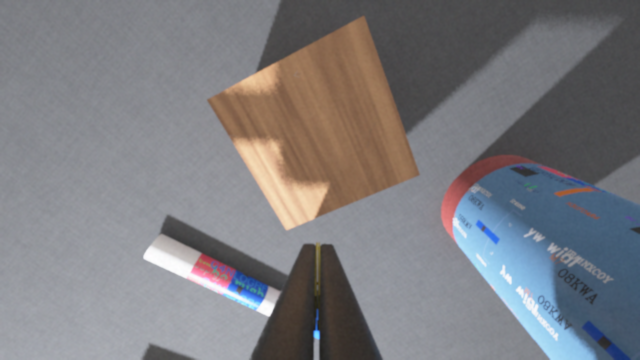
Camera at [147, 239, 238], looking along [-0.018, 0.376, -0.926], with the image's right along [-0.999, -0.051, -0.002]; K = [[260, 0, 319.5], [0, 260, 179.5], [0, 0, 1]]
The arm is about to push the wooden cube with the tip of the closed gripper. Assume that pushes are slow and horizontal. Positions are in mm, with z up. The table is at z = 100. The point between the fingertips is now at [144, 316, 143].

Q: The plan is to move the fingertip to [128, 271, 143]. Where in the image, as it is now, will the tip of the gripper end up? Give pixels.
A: [365, 165]

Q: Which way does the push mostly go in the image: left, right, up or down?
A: up

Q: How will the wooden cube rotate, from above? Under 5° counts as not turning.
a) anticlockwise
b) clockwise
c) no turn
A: a

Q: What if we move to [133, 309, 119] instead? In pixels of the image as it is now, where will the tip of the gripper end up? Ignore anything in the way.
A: [340, 219]

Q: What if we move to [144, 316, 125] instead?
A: [318, 234]

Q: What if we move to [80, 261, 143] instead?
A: [493, 146]
